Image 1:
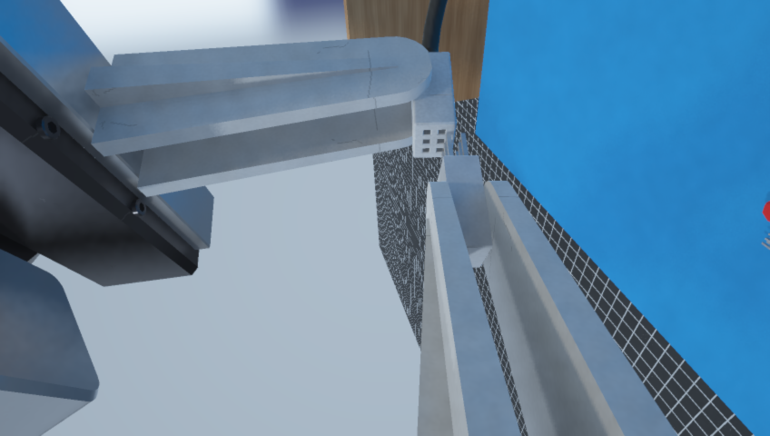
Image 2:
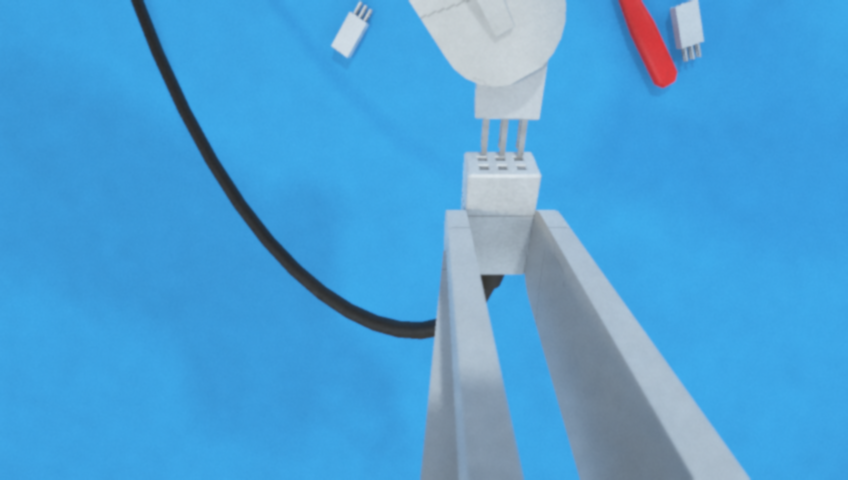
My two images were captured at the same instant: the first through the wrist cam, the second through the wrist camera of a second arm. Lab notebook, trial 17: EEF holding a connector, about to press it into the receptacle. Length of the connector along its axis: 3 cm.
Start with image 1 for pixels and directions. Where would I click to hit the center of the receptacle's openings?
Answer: (433, 141)
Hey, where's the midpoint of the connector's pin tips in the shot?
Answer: (452, 143)
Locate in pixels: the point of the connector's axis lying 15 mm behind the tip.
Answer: (459, 195)
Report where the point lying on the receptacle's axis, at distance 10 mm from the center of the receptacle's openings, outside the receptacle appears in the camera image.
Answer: (435, 175)
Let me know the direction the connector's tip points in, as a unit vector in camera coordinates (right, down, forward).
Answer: [-0.03, -0.88, 0.47]
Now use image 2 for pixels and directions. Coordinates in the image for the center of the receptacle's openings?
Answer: (501, 162)
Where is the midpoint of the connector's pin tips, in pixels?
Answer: (501, 150)
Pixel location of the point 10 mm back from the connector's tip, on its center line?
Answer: (506, 100)
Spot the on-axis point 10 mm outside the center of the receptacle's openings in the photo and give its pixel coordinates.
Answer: (507, 111)
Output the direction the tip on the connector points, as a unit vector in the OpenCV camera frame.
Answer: [0.00, 0.82, 0.57]
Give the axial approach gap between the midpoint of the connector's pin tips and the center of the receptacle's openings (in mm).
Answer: 0.2
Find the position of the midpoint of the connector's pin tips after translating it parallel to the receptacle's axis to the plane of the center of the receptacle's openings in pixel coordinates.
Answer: (501, 151)
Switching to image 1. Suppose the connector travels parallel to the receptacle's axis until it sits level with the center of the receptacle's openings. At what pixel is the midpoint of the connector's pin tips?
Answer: (452, 142)
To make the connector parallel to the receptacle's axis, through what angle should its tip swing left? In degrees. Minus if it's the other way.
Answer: -2
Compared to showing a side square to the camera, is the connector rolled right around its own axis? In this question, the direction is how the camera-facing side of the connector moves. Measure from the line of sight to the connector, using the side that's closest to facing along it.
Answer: yes
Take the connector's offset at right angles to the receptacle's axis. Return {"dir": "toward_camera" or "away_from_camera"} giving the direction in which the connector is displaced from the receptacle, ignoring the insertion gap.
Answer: {"dir": "away_from_camera"}
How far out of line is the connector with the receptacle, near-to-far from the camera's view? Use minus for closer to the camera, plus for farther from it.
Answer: +1.2 mm
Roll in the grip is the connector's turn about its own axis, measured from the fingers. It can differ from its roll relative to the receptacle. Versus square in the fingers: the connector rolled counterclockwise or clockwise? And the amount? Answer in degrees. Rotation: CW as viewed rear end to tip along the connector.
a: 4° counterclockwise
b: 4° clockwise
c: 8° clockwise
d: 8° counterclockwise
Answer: b
